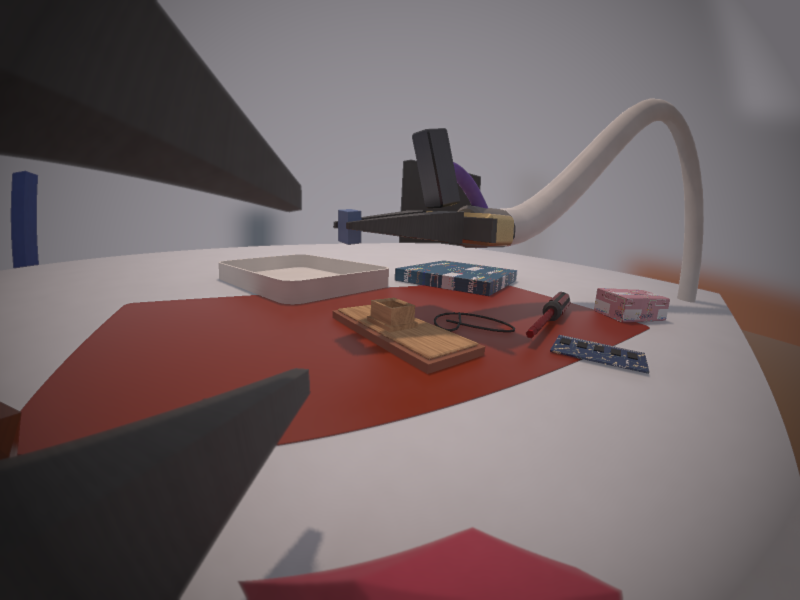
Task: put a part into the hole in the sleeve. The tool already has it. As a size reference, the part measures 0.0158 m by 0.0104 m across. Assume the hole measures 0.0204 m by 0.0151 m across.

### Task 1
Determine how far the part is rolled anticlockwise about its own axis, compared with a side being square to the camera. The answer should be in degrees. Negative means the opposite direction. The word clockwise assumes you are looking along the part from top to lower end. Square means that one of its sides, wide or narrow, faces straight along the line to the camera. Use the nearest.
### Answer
28
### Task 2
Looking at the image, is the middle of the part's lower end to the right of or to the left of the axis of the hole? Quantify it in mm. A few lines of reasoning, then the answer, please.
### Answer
Lower end at (349, 242), hole at (392, 302)
Gap along the axis ≈ 42.4 mm
Pushed straight in, it lands at (348, 299)
Its miss has a component of 44.8 px to the left
Scale that way ≈ 1.36 px/mm
Offset = 44.8 / 1.36 = 32.9 mm
So: Left, 32.9 mm
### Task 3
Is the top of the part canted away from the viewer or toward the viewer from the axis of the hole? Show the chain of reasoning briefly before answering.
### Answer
If it were straight, the part would be seen about 86° from end-on
It's seen about 79° from end-on
Its top leans 86 - 79 = 7° toward the viewer, so its lower end points away from the viewer
So: Toward
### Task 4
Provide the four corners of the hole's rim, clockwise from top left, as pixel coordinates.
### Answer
(376, 300), (393, 298), (409, 304), (392, 307)
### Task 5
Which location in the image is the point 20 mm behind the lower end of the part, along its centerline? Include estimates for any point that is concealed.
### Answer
(349, 214)
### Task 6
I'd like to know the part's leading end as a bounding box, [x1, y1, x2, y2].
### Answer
[338, 239, 361, 245]
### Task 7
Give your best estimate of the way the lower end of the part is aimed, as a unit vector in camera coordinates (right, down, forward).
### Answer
[-0.03, 0.94, 0.35]
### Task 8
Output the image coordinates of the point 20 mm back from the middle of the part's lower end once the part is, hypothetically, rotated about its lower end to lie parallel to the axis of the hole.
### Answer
(350, 214)
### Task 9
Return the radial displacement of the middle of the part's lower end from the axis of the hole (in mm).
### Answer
33.2 mm
